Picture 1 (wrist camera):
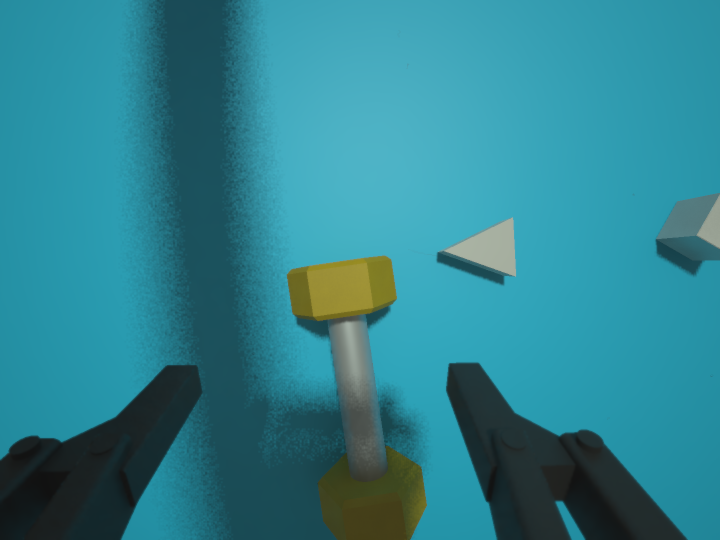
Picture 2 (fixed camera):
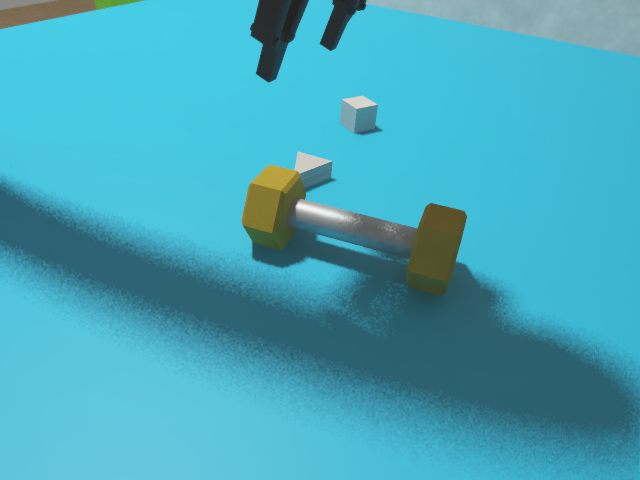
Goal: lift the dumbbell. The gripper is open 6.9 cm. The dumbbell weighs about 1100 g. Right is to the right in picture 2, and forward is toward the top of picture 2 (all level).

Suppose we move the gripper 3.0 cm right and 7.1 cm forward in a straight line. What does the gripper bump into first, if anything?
Nothing
